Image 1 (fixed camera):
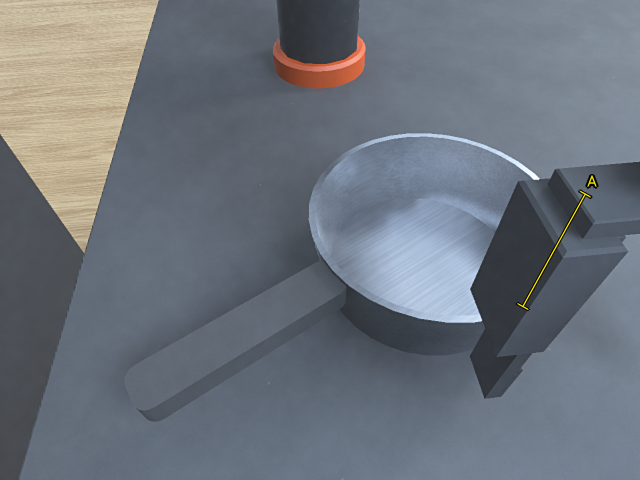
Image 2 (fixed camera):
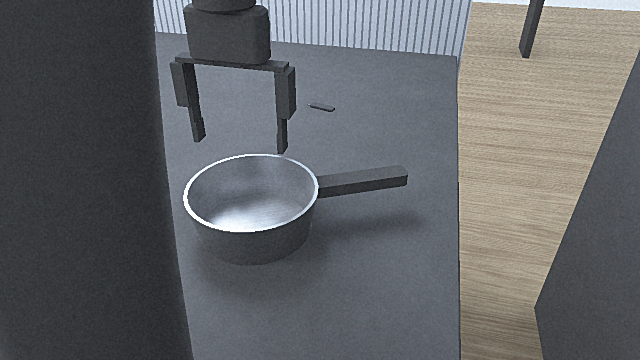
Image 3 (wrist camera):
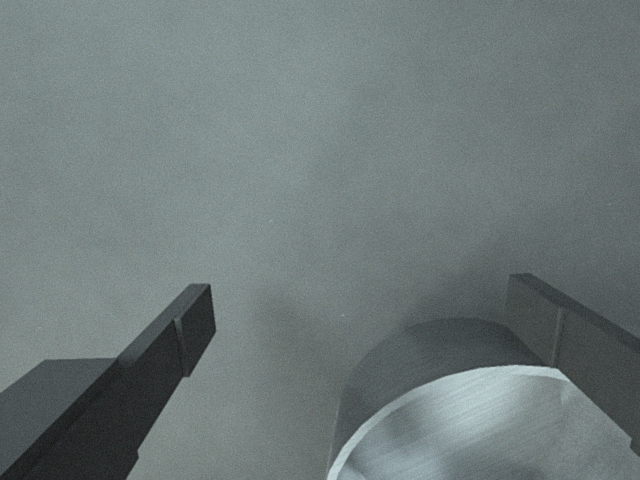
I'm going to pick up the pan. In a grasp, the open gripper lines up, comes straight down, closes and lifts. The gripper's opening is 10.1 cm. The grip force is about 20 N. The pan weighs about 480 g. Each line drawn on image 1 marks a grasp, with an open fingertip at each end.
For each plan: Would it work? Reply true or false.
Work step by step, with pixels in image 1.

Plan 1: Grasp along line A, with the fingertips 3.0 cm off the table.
Open fingertips: [522, 306] and [585, 194]
Way in: a finger hits the pan at [546, 291].
Answer: false
